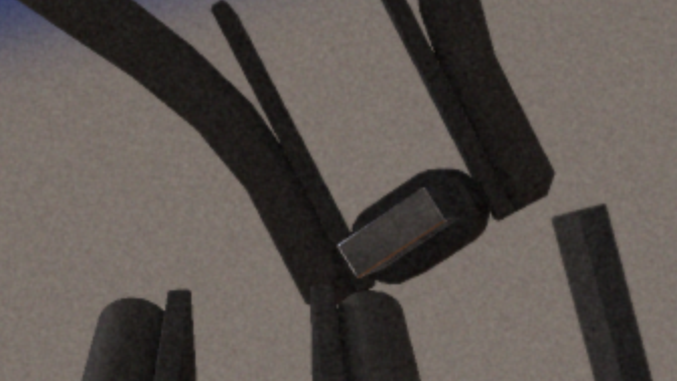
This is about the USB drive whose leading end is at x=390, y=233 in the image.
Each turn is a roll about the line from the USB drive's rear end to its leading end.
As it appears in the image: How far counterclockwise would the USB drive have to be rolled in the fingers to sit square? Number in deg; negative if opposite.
-5.1
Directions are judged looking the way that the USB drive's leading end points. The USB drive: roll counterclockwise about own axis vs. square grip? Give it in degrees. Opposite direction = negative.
-5.1
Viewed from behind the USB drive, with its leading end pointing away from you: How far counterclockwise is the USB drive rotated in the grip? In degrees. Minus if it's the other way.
-5.1
